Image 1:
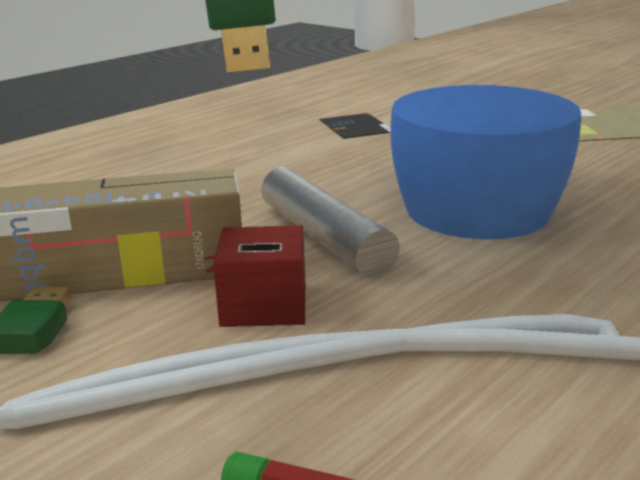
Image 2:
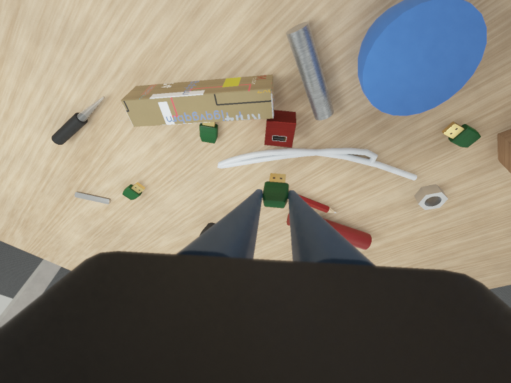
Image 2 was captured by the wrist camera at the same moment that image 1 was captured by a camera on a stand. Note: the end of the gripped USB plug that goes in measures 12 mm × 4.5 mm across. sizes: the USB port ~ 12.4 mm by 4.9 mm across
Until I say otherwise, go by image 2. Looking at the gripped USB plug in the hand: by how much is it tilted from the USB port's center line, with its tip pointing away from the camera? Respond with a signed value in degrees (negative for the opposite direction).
0

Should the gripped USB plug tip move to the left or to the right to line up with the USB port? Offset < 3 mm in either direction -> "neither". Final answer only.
neither

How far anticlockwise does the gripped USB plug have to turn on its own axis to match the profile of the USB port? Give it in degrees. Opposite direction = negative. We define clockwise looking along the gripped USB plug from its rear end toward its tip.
-5

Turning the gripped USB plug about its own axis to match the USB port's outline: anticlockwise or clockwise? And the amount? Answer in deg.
Clockwise, 5°

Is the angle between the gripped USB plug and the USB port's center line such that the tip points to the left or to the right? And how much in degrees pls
Right, 4°

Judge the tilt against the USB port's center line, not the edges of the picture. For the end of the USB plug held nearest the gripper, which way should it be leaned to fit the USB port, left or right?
right

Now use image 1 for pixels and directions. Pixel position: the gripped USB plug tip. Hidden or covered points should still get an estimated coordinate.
(248, 69)

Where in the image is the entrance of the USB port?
(260, 247)

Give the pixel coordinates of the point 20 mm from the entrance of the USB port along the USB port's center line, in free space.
(256, 187)

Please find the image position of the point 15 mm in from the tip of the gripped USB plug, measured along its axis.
(241, 13)

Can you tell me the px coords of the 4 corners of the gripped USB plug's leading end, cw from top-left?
(227, 69), (269, 65), (270, 68), (227, 73)

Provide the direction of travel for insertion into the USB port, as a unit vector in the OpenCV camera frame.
[0.03, 0.90, 0.43]

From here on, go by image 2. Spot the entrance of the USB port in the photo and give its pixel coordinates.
(279, 138)

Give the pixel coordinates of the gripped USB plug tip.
(278, 175)

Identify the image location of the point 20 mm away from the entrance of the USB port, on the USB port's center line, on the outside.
(278, 150)

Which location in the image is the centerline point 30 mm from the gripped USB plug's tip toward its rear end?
(274, 203)

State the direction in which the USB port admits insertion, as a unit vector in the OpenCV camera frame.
[0.09, -0.69, 0.72]

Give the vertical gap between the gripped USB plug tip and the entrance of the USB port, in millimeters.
54.7 mm

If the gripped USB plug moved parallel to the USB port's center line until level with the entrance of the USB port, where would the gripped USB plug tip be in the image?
(279, 137)

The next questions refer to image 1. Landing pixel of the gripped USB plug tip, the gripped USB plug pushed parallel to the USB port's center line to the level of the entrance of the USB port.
(260, 246)
